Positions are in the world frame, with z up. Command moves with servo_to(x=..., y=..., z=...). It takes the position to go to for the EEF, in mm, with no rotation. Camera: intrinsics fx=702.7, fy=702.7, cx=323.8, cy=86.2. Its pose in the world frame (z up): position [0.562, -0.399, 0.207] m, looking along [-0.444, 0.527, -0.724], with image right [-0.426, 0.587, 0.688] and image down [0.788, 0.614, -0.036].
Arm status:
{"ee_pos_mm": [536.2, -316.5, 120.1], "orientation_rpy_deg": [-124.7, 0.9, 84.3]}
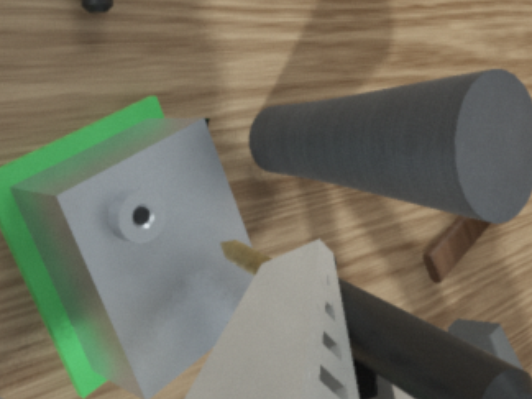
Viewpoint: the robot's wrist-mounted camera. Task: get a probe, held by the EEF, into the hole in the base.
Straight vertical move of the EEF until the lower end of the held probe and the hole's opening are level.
servo_to(x=536.2, y=-316.5, z=82.8)
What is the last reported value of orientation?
[-124.7, 0.9, 84.3]
